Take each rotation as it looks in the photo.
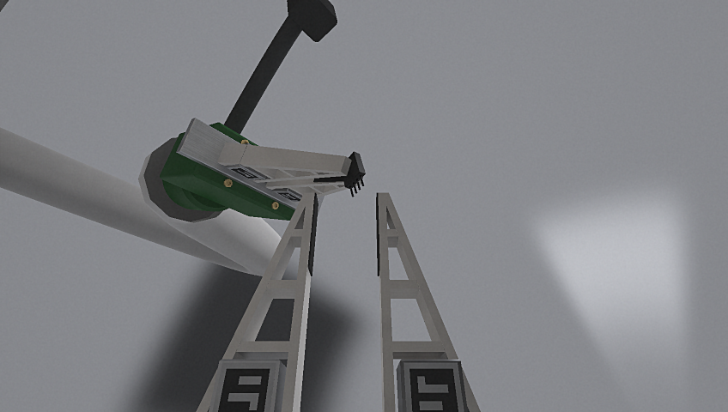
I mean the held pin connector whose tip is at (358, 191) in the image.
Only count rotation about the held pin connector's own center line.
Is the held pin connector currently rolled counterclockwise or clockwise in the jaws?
Counterclockwise
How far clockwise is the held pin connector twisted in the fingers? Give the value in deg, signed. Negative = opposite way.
-12
